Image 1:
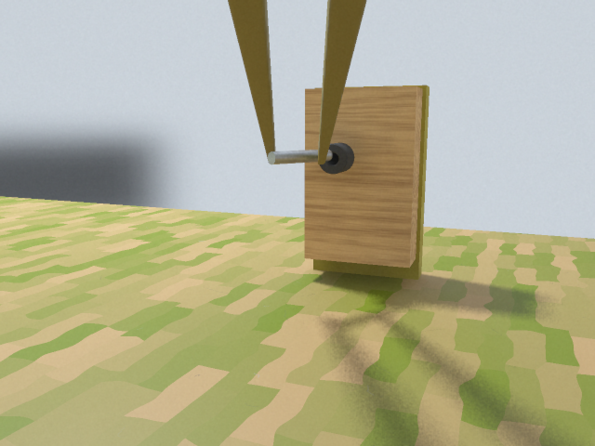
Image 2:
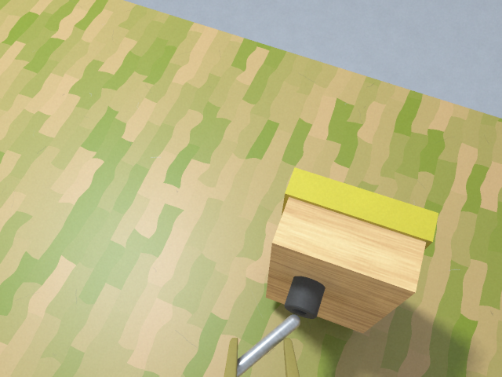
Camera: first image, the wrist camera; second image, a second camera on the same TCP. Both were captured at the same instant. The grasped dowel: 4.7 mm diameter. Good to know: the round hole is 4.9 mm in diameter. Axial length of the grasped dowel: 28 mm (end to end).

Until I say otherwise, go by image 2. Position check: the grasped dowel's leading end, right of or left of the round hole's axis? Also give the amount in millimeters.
0.1 mm right
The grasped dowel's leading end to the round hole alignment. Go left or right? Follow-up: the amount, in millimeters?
0.1 mm left
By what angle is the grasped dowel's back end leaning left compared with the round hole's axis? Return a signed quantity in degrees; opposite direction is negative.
31
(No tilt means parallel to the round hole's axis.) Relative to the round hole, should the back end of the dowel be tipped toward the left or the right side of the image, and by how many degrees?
Toward the right side, 31 degrees
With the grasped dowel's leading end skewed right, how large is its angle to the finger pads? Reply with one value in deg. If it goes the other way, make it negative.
52
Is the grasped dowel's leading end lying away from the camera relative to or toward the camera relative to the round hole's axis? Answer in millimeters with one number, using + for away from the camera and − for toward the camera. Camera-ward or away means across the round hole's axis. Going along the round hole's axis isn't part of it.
-1.6
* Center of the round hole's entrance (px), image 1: (332, 158)
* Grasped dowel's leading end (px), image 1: (331, 155)
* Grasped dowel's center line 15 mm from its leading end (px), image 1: (300, 156)
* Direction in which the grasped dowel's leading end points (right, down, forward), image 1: [0.78, -0.11, 0.61]
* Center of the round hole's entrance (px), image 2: (299, 312)
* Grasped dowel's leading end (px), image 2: (298, 317)
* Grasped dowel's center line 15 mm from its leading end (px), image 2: (265, 345)
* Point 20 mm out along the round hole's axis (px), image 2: (281, 369)
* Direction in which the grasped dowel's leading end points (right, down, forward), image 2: [0.78, -0.56, 0.27]
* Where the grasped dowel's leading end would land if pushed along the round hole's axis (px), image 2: (300, 311)
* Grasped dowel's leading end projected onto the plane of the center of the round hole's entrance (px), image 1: (332, 154)
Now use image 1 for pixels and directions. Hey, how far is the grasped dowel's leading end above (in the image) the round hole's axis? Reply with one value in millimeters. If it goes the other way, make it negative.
1.6
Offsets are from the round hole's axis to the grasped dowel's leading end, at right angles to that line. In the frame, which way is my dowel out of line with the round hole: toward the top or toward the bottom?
top
